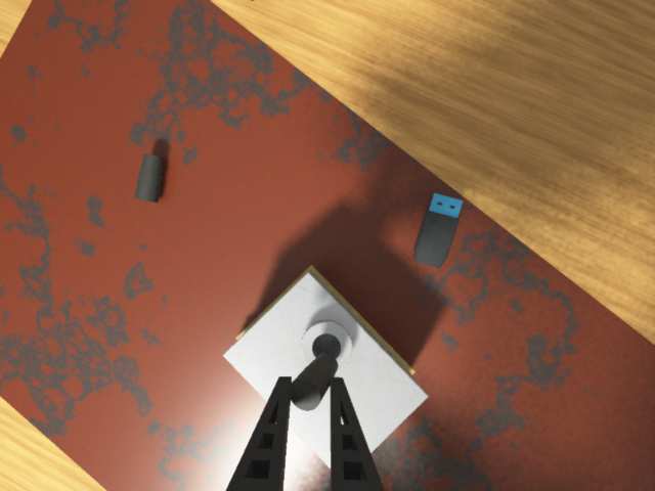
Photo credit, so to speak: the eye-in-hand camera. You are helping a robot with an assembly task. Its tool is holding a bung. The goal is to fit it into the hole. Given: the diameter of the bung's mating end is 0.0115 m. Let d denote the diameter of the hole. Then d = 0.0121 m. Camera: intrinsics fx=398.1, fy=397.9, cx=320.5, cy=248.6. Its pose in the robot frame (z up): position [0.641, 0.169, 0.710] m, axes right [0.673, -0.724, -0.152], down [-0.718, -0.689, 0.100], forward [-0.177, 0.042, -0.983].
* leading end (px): (326, 364)
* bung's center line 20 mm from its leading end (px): (308, 388)
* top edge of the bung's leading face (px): (326, 353)
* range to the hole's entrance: 17.2 cm
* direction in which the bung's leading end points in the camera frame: [0.34, -0.18, 0.92]

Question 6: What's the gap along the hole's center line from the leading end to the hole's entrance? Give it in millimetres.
Unclear from nearly end-on: about 1 to 19 mm. A look from the side would settle it.
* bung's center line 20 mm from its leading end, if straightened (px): (327, 378)
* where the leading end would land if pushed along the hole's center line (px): (326, 361)

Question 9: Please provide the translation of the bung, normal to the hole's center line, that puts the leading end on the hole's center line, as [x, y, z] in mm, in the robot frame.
[3.8, 3.9, -0.7]

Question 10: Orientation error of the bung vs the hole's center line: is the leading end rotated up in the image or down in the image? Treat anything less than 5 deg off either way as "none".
up

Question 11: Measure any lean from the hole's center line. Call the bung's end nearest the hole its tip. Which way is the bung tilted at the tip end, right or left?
Right

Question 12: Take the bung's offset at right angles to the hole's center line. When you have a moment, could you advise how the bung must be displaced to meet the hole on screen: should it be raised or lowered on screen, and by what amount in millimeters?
Raised, 5.5 mm

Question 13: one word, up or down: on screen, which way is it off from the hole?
down

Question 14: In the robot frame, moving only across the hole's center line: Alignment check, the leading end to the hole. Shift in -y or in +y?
+y

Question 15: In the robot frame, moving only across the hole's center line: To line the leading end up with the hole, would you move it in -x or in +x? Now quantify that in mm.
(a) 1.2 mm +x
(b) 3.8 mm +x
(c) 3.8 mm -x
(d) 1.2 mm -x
b

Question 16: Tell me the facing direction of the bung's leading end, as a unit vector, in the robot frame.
[0.19, -0.09, -0.98]

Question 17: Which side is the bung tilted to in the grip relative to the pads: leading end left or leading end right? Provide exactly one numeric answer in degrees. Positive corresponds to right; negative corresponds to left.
19
